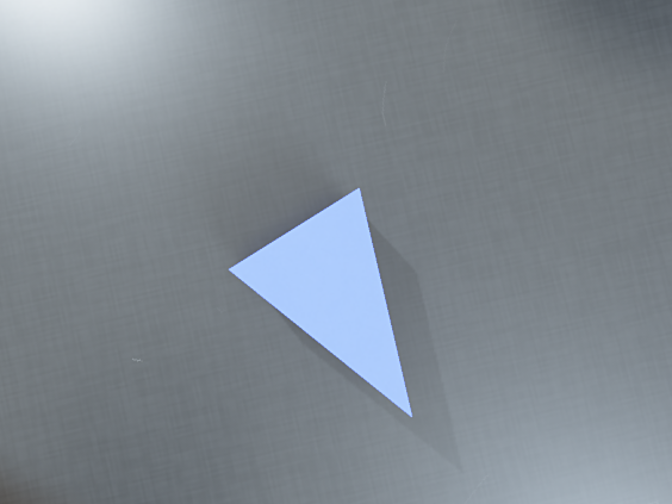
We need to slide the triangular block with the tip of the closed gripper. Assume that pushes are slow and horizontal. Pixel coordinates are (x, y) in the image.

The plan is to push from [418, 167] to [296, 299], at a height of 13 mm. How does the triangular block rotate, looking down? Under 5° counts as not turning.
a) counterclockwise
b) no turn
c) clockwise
a
